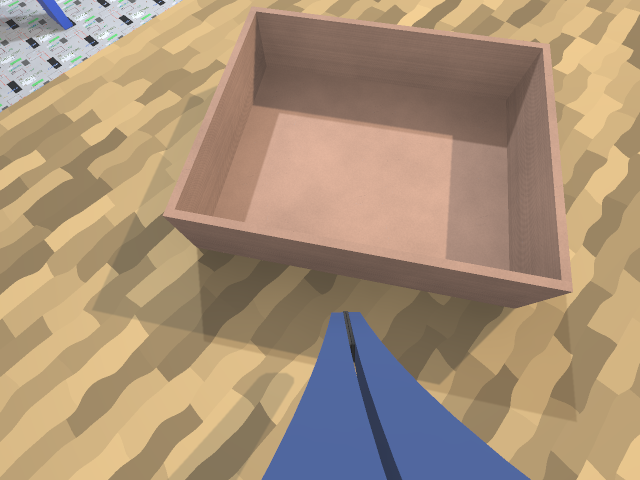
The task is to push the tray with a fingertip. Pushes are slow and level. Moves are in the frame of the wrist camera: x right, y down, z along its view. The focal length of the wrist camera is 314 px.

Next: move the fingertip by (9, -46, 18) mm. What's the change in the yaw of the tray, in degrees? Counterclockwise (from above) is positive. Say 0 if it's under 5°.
0
